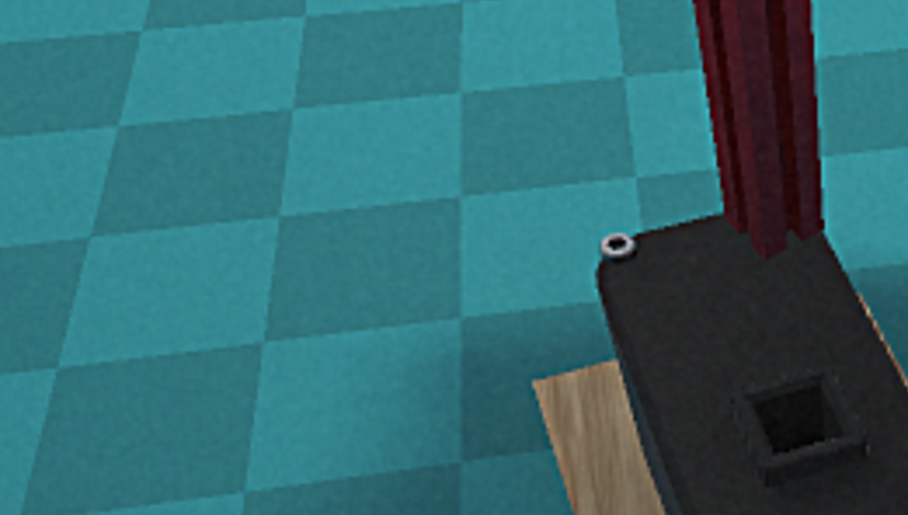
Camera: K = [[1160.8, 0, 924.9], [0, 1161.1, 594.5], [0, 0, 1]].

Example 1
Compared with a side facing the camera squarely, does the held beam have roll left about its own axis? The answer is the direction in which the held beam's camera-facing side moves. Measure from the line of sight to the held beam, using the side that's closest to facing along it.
no
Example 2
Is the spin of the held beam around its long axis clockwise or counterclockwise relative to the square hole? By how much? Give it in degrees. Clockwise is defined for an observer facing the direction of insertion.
counterclockwise, 16 deg
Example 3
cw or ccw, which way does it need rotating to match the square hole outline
cw
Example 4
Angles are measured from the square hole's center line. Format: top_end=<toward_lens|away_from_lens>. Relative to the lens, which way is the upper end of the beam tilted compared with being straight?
top_end=toward_lens
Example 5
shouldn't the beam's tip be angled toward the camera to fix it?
yes
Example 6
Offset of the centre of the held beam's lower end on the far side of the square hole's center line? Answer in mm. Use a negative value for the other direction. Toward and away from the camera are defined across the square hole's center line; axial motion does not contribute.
14
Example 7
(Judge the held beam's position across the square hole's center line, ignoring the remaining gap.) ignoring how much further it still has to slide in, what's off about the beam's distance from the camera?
it's too far
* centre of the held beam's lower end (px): (774,225)
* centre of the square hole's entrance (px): (797,414)
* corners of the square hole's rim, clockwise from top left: (751,398), (819,379), (844,430), (774,451)
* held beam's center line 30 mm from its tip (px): (754,29)
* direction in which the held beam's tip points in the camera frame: [-0.03, 0.50, 0.86]
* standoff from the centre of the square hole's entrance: 24 mm
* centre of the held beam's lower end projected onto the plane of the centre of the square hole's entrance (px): (787,348)
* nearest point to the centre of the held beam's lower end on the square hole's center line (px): (786,294)
